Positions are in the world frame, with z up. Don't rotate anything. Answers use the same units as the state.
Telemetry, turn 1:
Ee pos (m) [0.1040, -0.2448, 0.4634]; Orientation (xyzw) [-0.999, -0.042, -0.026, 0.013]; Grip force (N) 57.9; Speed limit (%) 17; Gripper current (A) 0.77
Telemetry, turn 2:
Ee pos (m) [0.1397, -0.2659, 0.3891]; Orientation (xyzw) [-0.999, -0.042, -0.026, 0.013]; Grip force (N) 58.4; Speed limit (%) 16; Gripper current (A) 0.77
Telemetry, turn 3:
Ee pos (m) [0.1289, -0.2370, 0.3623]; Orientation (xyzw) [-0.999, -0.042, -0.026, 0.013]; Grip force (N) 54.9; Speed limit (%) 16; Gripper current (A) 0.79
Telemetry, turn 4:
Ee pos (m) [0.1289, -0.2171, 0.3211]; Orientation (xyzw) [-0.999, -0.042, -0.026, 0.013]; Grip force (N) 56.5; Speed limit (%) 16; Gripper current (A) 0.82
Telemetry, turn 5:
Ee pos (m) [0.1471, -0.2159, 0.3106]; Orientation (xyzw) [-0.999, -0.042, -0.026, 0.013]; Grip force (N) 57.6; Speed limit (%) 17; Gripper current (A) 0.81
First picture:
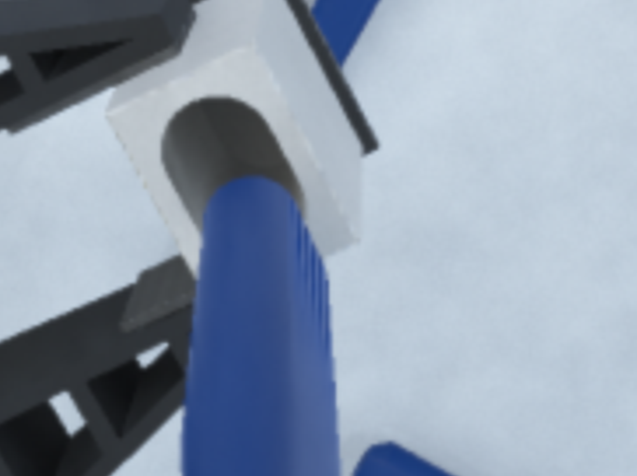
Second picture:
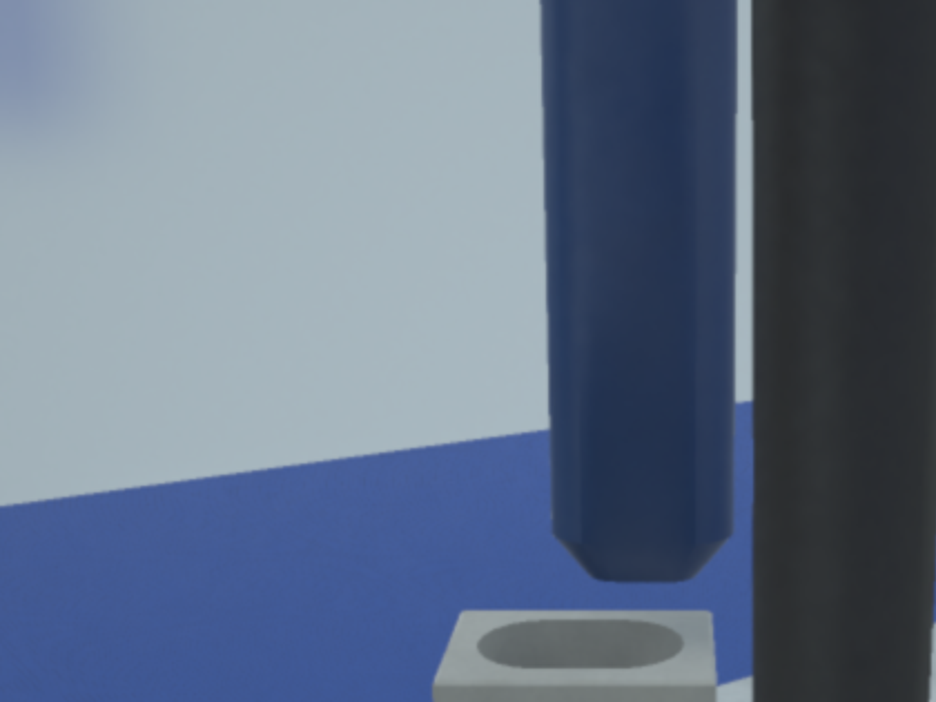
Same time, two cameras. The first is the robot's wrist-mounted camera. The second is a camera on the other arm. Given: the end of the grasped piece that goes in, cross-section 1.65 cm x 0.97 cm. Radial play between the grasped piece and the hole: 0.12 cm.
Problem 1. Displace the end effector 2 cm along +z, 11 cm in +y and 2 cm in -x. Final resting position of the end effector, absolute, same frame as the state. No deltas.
[0.1271, -0.1059, 0.3306]
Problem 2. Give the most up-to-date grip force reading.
57.6 N
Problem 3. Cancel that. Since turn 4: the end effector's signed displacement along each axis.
[0.0182, 0.0012, -0.0105]
